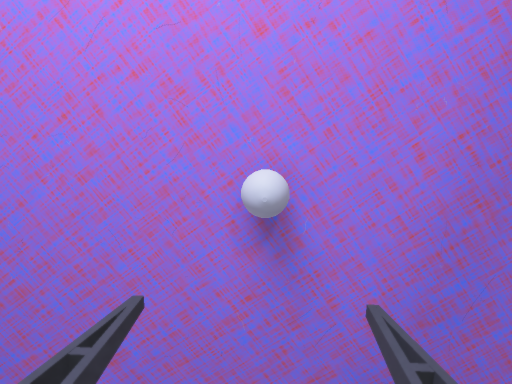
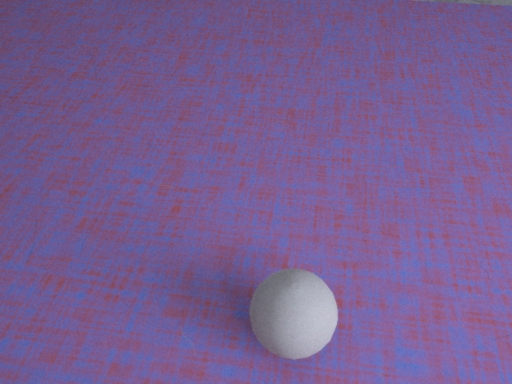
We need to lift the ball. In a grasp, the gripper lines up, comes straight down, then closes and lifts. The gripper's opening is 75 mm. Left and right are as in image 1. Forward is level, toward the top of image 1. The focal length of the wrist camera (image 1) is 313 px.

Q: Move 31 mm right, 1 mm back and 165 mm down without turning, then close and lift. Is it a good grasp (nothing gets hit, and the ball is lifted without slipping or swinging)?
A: No.

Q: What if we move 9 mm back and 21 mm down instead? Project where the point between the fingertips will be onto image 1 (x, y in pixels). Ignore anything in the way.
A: (256, 295)

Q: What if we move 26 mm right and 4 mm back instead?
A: (328, 320)
